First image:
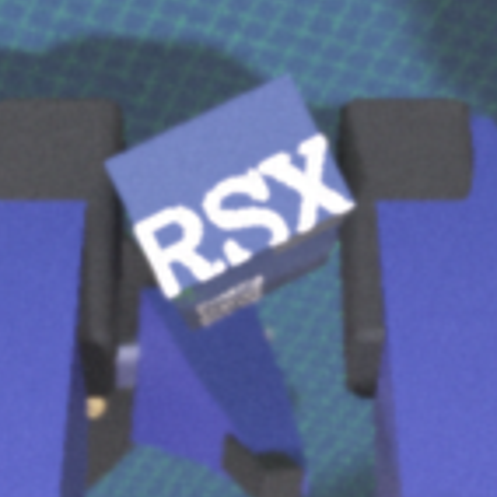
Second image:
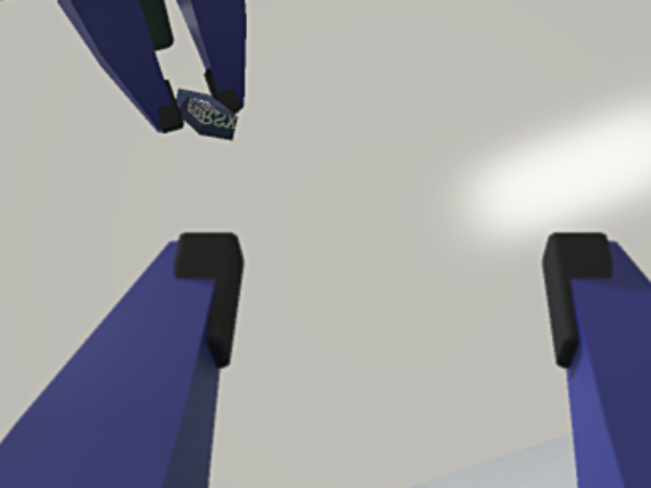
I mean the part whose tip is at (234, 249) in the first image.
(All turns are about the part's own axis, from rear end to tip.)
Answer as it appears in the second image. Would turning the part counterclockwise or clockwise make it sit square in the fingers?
counterclockwise
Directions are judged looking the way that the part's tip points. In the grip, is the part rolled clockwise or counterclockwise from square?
counterclockwise
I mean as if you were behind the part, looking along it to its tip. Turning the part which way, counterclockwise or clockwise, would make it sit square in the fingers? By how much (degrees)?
26 degrees clockwise
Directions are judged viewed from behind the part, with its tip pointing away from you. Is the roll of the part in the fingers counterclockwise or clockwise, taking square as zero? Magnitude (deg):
26 degrees counterclockwise
